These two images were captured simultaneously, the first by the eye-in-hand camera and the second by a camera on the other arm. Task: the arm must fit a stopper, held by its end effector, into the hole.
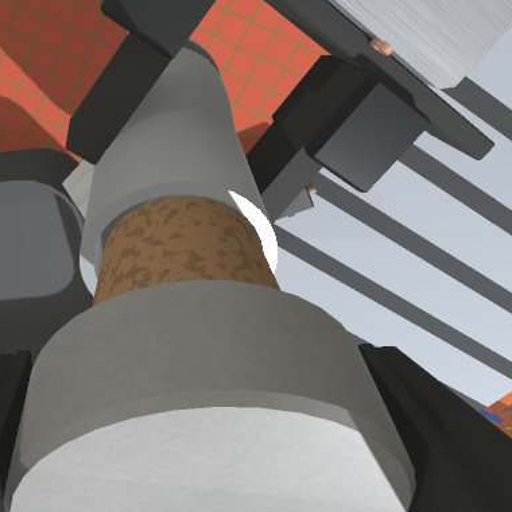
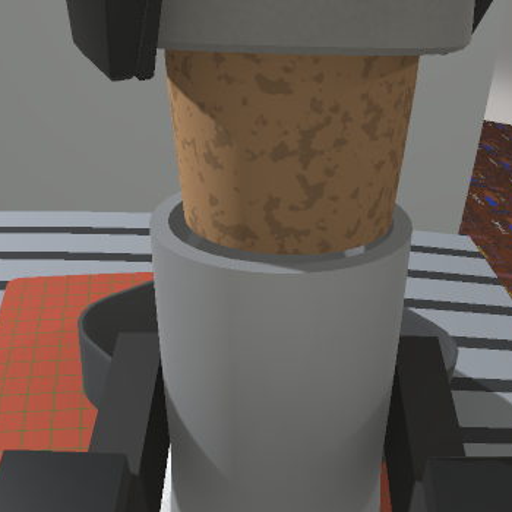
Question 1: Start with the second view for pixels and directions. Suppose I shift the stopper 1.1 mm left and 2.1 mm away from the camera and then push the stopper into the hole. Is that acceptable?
Yes. It's already straight, so go ahead.
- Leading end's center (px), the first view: x=181, y=259
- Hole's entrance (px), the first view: x=178, y=263
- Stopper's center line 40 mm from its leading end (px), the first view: x=206, y=501
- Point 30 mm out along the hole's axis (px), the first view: x=193, y=415
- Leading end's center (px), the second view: x=288, y=211
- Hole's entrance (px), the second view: x=281, y=215
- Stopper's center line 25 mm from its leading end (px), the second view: x=292, y=44
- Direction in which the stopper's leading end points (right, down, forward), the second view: [-0.01, 0.80, 0.60]
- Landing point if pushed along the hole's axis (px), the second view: x=288, y=220
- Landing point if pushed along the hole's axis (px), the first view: x=180, y=254
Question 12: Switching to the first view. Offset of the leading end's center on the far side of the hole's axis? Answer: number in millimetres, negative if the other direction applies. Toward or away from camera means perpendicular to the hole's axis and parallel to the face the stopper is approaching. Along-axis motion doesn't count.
-2.3
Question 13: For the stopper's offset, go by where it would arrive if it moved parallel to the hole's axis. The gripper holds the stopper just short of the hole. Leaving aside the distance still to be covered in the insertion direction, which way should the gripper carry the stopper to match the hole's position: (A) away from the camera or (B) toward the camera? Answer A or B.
A
